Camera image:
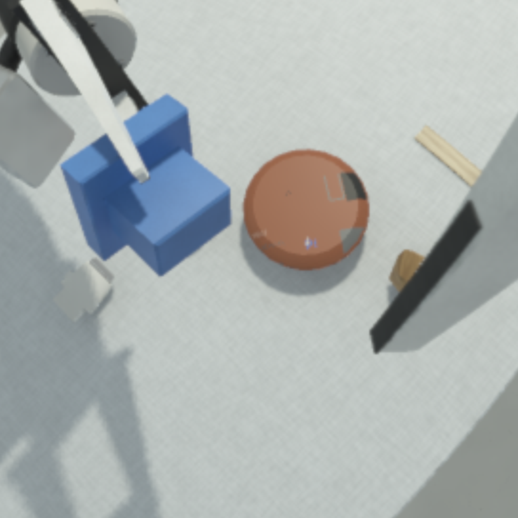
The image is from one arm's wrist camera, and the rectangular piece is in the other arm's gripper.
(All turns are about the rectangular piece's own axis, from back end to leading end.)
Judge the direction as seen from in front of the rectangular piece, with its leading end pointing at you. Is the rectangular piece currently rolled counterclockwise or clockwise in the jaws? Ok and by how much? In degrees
clockwise, 19°
